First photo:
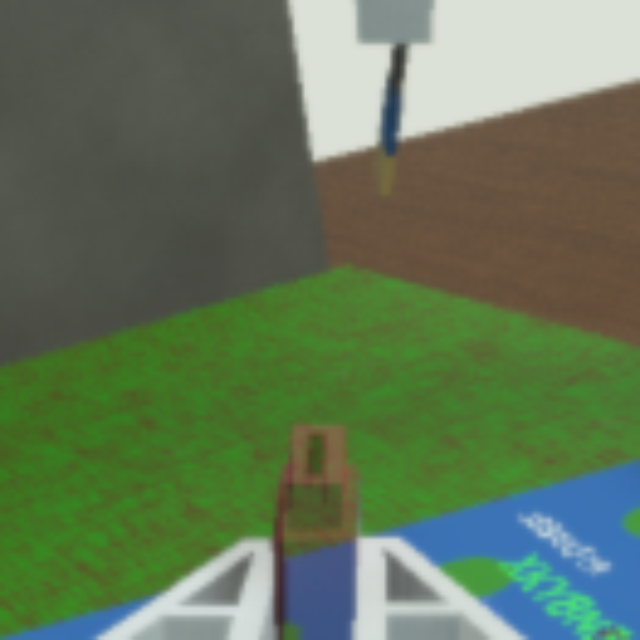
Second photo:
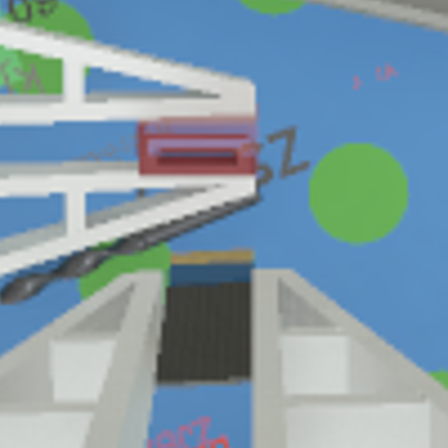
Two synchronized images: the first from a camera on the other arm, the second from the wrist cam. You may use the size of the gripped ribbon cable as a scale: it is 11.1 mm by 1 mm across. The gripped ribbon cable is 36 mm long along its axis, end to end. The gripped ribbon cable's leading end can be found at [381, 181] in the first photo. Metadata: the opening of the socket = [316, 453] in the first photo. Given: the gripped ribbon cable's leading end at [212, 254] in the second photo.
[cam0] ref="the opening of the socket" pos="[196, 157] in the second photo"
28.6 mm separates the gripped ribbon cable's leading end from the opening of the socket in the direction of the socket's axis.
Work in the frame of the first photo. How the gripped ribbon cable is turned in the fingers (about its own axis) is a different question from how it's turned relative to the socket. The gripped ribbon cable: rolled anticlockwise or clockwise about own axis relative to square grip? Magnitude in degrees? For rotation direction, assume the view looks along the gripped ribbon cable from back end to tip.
Anticlockwise, 2 degrees
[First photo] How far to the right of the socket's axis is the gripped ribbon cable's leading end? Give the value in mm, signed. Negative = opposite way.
7.3
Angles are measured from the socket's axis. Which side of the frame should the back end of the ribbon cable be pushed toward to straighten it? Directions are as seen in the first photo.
Left
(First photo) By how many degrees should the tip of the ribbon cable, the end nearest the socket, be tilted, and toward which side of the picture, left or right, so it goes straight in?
8° to the right
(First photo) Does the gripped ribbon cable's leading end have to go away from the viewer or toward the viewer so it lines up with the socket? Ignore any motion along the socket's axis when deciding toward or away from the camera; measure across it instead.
Toward
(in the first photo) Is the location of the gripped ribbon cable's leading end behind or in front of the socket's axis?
Behind
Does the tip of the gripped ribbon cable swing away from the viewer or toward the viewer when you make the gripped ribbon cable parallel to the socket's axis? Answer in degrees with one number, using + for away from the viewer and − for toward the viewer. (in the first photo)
0
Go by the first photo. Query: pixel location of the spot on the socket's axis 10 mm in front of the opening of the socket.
[313, 363]
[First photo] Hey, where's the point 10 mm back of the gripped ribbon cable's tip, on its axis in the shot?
[395, 85]
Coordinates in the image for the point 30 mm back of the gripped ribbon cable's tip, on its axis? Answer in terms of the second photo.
[205, 359]
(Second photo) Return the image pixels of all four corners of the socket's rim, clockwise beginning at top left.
[157, 152], [234, 152], [234, 162], [157, 163]
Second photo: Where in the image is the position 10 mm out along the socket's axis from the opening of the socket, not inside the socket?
[193, 171]
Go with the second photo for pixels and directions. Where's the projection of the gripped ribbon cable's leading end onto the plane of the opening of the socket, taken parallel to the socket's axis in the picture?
[217, 204]
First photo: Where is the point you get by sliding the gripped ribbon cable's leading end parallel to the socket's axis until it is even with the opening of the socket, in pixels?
[384, 440]
